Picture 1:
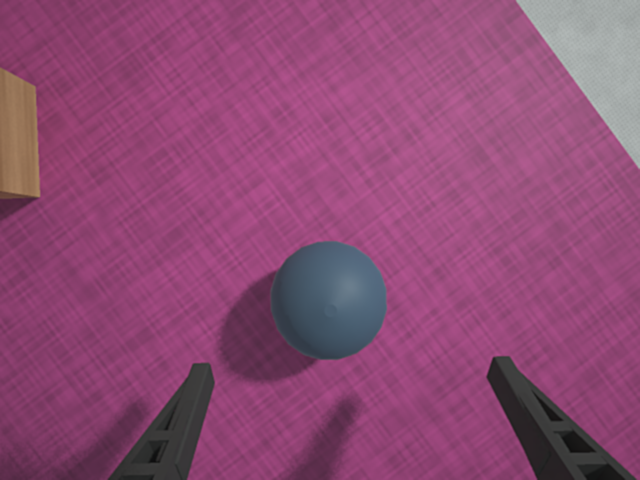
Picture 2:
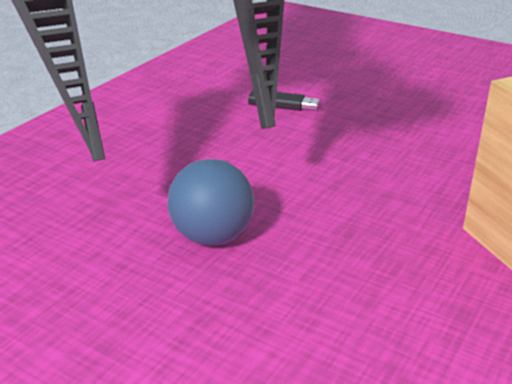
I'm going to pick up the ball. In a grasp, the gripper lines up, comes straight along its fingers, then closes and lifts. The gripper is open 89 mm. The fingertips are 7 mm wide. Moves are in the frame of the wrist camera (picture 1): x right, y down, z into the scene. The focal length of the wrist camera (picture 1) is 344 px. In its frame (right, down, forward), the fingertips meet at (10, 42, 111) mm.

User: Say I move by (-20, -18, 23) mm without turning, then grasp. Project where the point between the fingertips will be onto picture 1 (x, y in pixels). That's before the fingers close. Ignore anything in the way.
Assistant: (294, 301)

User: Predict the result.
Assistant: It's held firmly, and lifts cleanly.

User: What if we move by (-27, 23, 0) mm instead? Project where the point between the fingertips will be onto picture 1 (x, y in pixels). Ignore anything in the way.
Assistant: (268, 441)

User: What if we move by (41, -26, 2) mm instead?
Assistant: (475, 289)
